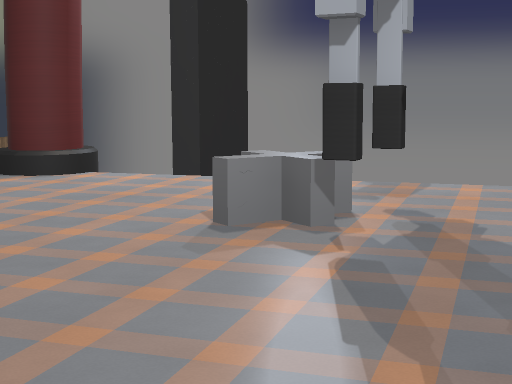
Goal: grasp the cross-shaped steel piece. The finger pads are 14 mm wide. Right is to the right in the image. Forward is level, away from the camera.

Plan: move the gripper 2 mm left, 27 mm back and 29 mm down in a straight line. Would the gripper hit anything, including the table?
No.
